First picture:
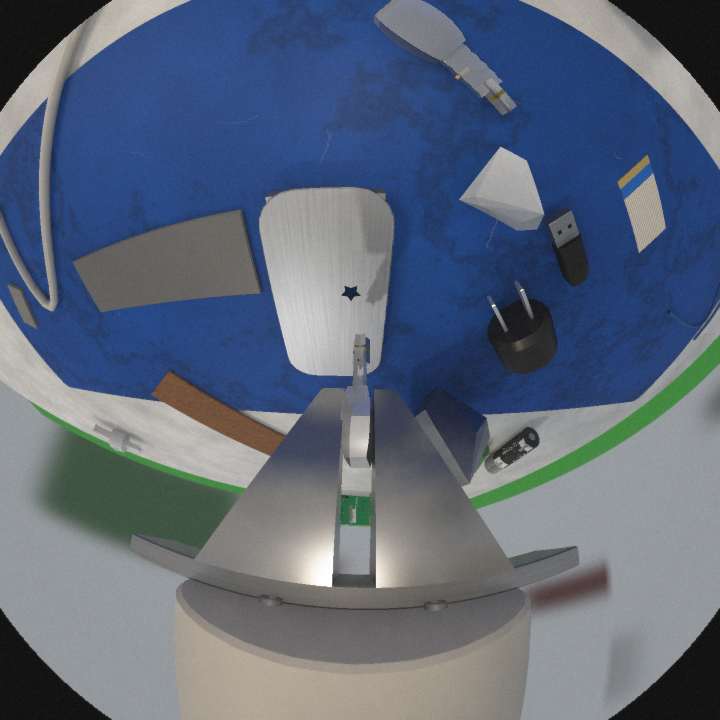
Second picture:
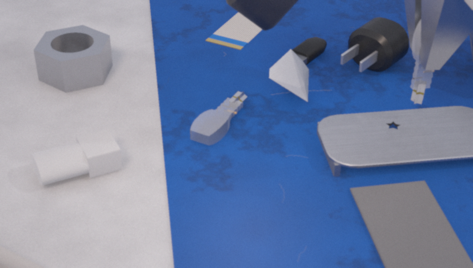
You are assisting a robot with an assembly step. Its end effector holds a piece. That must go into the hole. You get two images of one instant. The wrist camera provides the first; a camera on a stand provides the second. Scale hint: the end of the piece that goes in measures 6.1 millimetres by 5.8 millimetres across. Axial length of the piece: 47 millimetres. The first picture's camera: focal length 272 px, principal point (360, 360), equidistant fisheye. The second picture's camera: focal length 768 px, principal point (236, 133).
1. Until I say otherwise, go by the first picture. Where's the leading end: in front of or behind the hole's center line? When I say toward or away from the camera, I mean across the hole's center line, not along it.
Behind

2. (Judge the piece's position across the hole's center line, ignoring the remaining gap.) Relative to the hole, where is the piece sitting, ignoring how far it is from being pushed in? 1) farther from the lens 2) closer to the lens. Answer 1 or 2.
1

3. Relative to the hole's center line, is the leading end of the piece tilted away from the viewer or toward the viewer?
Toward

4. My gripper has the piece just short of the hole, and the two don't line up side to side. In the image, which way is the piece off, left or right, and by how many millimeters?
Right, 4.4 mm

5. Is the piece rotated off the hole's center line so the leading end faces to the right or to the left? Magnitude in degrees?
Right, 1°

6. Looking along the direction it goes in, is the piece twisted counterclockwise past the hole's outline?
Yes.
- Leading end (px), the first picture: (361, 337)
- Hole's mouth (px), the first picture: (350, 292)
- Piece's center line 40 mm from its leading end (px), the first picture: (358, 440)
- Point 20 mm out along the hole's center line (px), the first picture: (348, 329)
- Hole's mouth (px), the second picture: (393, 125)
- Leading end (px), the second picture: (416, 101)
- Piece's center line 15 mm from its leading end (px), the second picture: (422, 76)
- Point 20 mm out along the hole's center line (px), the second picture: (398, 92)
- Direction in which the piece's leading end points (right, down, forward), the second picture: [-0.05, 0.81, 0.58]
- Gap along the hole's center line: 0.0111 m
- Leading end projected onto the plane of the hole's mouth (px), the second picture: (413, 119)
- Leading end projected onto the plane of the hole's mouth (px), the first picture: (361, 318)
